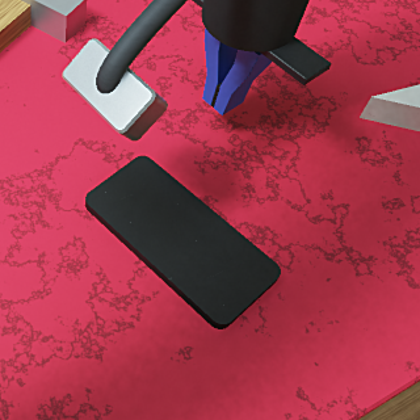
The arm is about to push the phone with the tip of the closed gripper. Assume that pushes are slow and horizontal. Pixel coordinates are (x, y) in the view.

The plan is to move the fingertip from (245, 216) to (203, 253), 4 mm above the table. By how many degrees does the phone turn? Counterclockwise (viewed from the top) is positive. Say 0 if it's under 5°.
-23
